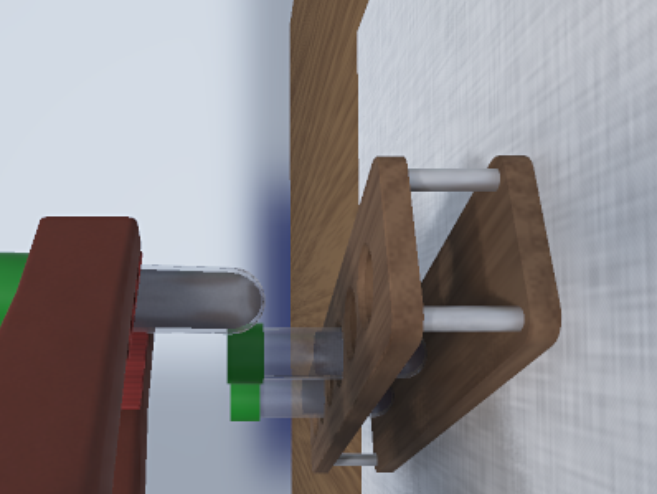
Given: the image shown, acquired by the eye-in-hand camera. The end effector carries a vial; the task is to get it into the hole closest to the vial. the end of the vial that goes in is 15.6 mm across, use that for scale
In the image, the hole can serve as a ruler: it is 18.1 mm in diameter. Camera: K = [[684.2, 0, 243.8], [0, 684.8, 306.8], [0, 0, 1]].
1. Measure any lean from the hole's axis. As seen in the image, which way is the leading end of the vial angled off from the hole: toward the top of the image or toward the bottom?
bottom
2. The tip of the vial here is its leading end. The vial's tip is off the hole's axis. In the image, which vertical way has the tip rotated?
Down
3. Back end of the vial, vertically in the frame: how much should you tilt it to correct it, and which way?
1.8°, down
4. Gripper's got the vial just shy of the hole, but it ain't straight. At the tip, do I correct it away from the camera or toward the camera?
Toward
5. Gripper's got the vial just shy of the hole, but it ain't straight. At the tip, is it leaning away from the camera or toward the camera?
Away
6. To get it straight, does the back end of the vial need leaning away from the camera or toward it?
Away from the camera
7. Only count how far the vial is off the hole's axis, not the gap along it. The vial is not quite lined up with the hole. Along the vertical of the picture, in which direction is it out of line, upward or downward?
Downward
